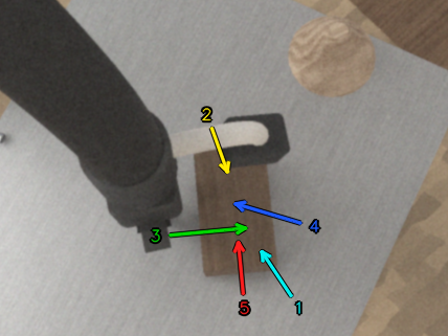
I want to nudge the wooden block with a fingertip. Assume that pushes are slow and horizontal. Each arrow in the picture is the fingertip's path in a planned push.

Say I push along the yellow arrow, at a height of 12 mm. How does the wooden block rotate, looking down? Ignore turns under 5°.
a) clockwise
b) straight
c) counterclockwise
b
